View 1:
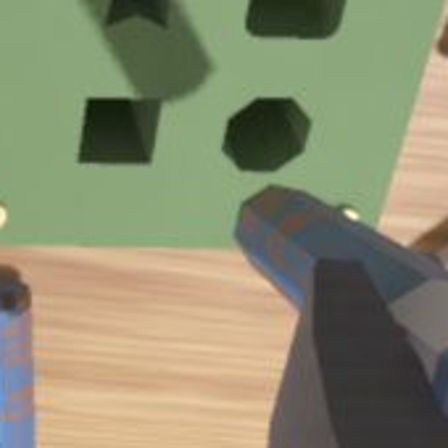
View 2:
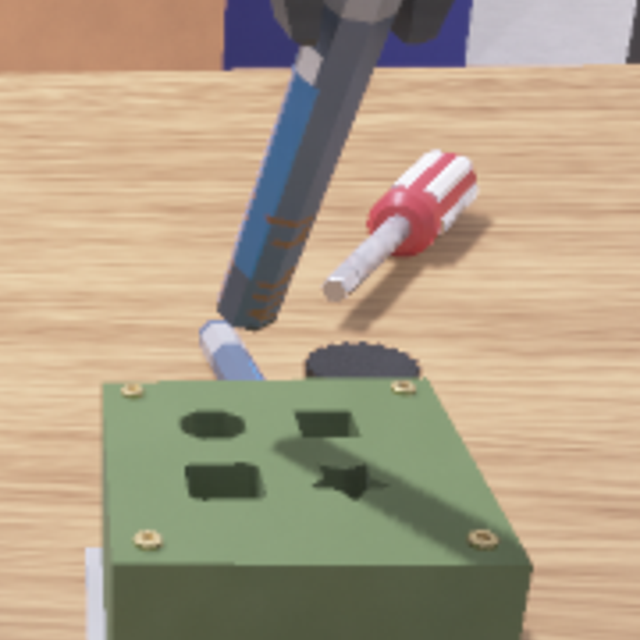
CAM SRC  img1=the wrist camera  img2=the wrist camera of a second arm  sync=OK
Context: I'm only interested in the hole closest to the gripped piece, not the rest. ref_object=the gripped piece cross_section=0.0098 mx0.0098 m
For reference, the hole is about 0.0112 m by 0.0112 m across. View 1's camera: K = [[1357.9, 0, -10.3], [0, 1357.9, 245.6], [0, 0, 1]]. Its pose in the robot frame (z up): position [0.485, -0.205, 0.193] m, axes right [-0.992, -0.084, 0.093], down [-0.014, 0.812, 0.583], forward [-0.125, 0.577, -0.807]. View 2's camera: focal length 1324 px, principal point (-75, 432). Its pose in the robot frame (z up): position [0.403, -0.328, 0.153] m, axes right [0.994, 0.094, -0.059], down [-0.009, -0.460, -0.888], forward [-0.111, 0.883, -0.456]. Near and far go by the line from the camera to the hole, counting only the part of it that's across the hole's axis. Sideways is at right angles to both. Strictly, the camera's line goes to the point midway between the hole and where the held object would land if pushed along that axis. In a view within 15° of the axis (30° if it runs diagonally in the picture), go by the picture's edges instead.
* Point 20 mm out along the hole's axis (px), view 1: (310, 223)
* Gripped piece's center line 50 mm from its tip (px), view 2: (333, 67)

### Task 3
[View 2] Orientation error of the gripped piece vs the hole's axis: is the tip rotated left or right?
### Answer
Left

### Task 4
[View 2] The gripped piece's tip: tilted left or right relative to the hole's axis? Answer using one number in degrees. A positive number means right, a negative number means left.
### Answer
-11
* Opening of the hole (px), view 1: (266, 135)
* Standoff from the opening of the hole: 21.7 mm
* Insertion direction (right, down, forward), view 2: [0.06, 0.89, 0.46]

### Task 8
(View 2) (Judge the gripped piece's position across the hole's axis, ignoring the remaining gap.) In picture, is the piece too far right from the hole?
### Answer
Yes
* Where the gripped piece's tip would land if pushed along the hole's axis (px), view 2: (239, 425)
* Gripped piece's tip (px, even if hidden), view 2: (246, 310)
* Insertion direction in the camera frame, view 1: [-0.09, -0.58, 0.81]

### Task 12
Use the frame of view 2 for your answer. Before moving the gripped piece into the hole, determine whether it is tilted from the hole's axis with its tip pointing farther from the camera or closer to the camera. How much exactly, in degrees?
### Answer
Farther, 25 degrees
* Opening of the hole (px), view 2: (212, 424)
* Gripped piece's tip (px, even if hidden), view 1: (277, 227)
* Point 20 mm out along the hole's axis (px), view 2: (217, 318)
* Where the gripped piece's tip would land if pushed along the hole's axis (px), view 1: (232, 131)
